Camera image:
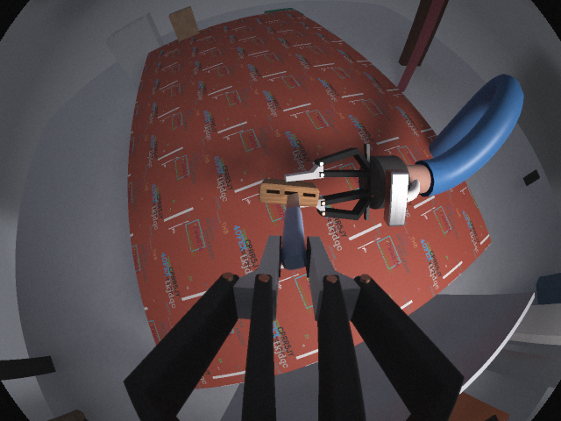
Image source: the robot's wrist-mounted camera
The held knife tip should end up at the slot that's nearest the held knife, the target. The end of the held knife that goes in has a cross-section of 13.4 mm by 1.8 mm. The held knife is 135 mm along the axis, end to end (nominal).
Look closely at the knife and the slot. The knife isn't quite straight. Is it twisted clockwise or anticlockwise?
anticlockwise
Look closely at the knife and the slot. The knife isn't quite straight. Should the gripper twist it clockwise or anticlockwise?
clockwise
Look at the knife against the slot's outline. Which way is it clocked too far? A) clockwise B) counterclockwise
B
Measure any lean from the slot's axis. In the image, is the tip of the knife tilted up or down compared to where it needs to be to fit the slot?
up
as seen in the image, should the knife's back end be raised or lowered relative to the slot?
it should be raised.
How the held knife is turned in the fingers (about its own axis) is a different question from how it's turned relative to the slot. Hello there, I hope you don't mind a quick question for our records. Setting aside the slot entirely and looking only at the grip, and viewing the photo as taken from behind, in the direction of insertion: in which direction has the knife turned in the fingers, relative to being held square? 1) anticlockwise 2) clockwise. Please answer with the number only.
1
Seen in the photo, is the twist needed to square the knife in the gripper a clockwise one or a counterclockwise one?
It's a clockwise twist.
